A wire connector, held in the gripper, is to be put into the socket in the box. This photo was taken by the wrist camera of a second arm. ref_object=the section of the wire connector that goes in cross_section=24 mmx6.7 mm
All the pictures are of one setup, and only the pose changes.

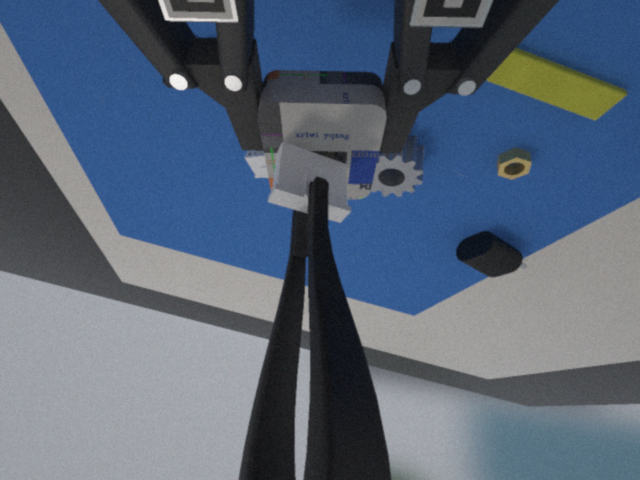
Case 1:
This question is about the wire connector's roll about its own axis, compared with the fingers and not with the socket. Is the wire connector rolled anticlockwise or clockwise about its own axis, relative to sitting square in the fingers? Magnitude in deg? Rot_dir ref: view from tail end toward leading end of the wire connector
0°

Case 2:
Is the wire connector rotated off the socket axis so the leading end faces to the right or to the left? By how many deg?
0°

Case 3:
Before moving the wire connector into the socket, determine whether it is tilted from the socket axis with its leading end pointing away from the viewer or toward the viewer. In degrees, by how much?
0°

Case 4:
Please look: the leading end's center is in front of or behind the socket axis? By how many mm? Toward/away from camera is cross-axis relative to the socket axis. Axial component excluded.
0.0 mm

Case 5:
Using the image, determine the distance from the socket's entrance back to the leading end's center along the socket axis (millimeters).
0.4 mm

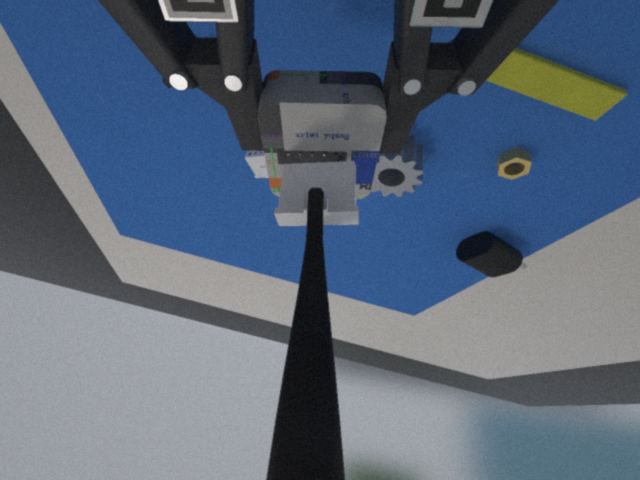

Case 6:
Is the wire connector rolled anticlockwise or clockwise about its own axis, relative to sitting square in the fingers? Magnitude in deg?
Anticlockwise, 7°

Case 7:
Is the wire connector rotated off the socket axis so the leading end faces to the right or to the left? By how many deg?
Right, 1°

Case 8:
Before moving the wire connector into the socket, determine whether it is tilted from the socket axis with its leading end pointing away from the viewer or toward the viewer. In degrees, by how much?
Toward, 1°

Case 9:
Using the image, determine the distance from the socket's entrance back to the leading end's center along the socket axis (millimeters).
4.8 mm

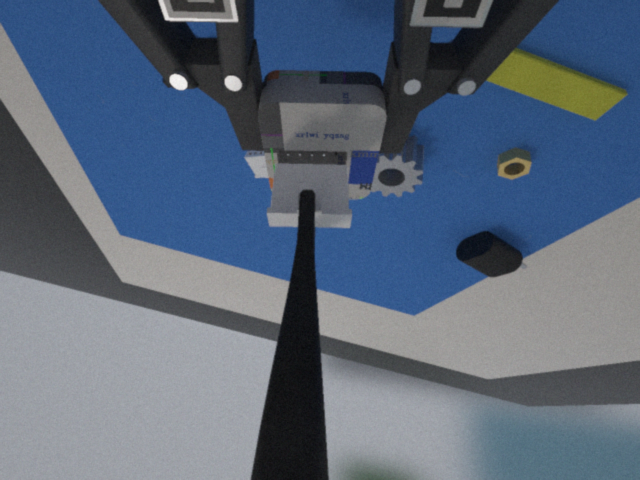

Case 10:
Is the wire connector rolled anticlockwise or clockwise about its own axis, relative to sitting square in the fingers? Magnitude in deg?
0°

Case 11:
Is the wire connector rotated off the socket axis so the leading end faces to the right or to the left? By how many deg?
0°

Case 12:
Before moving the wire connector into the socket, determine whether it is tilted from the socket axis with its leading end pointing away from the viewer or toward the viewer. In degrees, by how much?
0°

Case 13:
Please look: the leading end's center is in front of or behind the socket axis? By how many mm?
0.0 mm

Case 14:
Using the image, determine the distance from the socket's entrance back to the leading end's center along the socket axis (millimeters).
5.7 mm

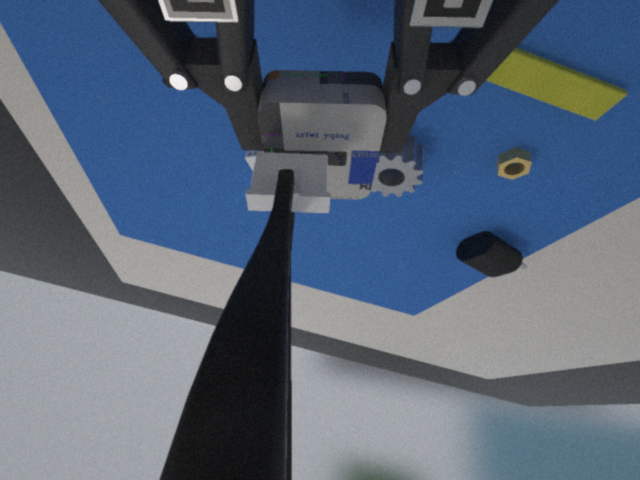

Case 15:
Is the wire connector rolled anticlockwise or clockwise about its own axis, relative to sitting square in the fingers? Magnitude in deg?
0°

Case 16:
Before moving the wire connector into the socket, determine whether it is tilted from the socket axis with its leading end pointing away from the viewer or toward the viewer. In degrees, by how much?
Away, 6°

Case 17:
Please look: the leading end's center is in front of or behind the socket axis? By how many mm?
Behind, 0.7 mm

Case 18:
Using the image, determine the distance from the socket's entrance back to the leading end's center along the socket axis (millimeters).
1.2 mm

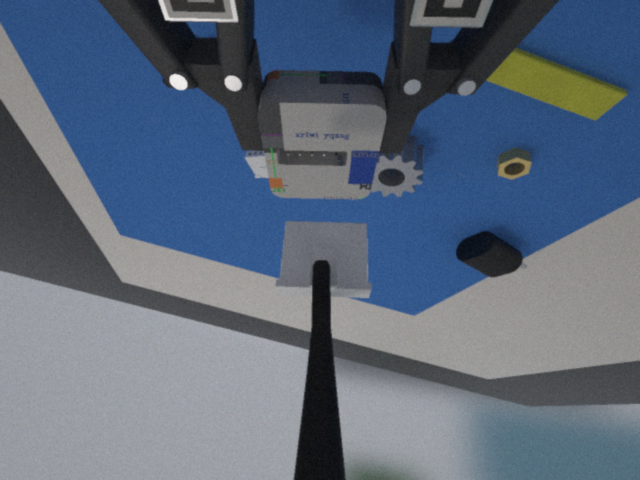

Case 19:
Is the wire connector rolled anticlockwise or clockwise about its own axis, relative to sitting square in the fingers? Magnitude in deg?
0°

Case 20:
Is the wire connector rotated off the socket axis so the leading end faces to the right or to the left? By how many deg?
Right, 2°

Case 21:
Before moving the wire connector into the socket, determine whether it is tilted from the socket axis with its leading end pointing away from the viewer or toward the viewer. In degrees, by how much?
Toward, 4°

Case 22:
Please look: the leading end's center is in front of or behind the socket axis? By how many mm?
In front, 0.5 mm

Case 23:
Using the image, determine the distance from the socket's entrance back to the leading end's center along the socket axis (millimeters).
28.8 mm

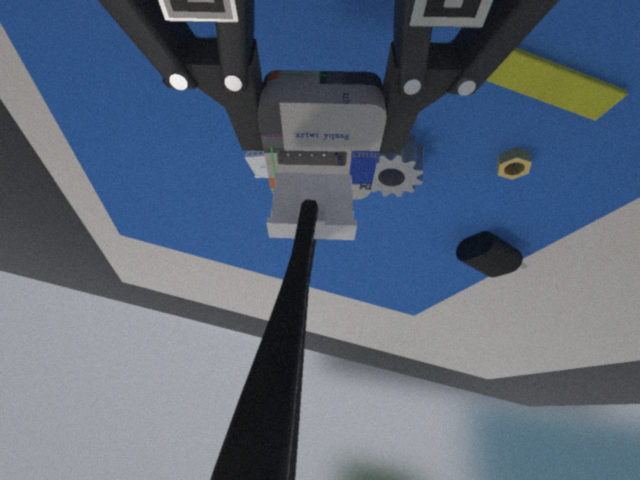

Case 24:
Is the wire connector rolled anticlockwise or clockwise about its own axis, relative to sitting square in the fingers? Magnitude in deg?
0°

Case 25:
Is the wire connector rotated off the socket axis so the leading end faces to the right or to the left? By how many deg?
0°

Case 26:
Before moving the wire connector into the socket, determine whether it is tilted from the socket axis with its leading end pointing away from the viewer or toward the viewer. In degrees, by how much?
Away, 3°

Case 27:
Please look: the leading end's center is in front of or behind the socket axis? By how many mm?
In front, 2.0 mm

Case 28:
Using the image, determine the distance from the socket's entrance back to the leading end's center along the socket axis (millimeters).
11.7 mm

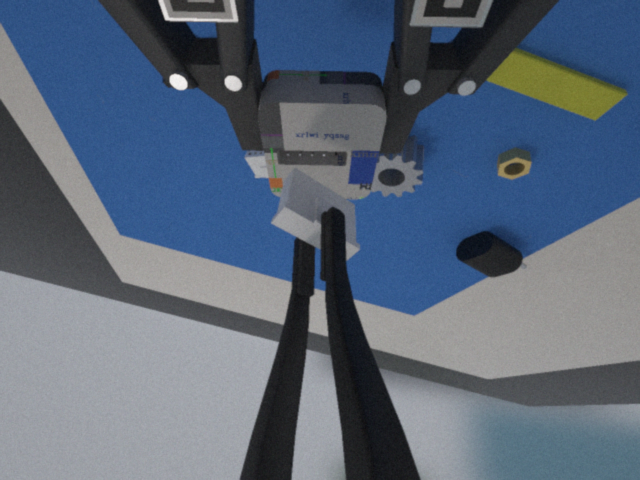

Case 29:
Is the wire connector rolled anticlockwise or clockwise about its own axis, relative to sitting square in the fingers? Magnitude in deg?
Anticlockwise, 1°

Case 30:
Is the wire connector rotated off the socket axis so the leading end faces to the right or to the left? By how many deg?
Right, 2°

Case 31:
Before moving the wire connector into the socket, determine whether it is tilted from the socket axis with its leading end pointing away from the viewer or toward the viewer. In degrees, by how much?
Away, 15°

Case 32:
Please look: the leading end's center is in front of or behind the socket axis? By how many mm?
Behind, 0.1 mm

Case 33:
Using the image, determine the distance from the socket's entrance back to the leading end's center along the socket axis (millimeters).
15.3 mm

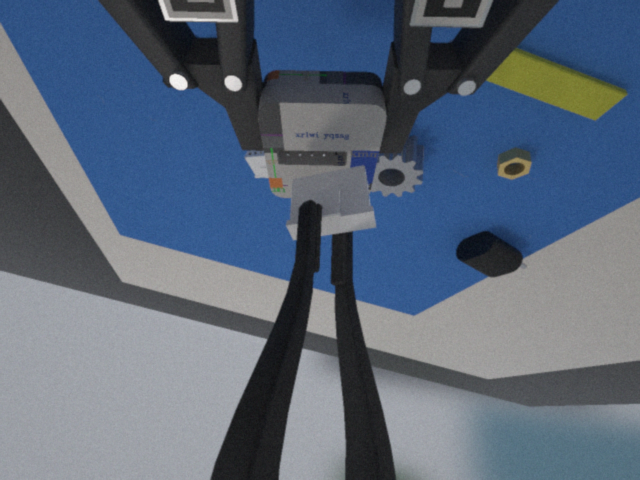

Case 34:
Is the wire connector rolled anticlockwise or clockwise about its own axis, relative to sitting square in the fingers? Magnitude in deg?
Clockwise, 26°

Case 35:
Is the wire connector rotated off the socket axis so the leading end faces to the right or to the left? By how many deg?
Left, 1°

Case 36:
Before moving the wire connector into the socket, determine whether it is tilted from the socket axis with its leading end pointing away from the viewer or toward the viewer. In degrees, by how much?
Away, 7°

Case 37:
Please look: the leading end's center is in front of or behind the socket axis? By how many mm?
In front, 0.6 mm

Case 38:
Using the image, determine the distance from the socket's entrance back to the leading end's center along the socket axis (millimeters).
9.9 mm
